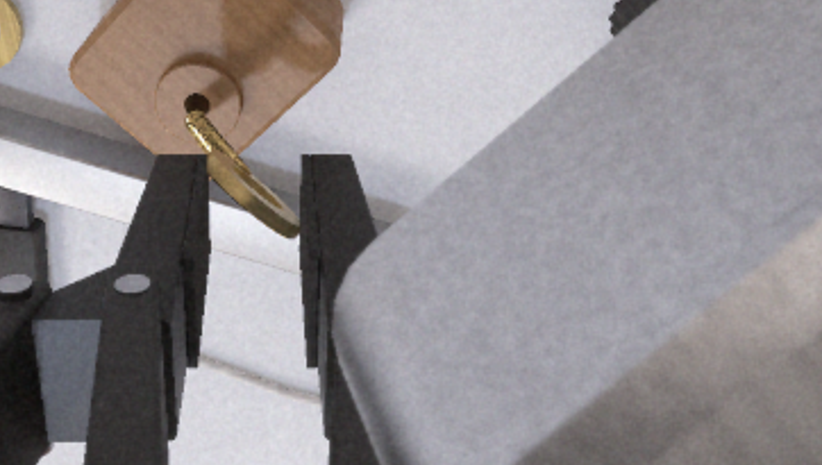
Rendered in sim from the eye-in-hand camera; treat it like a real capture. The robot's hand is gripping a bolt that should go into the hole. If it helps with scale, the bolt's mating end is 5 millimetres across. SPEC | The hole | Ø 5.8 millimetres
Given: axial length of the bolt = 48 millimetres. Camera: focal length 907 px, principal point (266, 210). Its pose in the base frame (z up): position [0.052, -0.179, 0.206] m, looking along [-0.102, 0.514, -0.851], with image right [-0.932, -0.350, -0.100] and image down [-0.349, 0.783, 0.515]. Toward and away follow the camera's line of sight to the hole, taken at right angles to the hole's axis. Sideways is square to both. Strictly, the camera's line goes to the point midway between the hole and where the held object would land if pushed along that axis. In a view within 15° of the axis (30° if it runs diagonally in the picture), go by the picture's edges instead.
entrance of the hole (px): (197, 105)
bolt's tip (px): (195, 120)
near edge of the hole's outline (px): (201, 94)
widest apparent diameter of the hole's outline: 27 px
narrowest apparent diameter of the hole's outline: 24 px
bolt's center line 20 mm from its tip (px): (223, 157)
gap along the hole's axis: 4 mm
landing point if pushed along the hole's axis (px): (198, 112)
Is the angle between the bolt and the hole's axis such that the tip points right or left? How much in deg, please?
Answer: 23° left
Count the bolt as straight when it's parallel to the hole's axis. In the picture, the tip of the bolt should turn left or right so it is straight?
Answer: right
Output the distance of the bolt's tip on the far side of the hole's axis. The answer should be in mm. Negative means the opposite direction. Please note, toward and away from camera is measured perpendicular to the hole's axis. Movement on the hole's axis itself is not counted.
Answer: 2
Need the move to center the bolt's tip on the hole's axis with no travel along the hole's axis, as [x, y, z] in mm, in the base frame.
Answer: [0.8, -1.6, 0.0]
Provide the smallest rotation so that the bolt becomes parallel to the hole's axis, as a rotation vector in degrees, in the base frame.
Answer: [-12, 23, 0]
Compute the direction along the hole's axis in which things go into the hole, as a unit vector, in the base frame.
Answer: [0.00, 0.00, -1.00]
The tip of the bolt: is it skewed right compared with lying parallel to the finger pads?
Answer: no
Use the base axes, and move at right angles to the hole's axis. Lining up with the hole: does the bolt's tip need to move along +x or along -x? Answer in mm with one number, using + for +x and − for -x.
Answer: 1
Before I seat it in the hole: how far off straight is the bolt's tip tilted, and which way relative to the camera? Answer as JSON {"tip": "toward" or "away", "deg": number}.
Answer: {"tip": "away", "deg": 13}
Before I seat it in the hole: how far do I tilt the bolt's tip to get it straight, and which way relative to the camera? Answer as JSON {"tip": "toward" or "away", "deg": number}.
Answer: {"tip": "toward", "deg": 13}
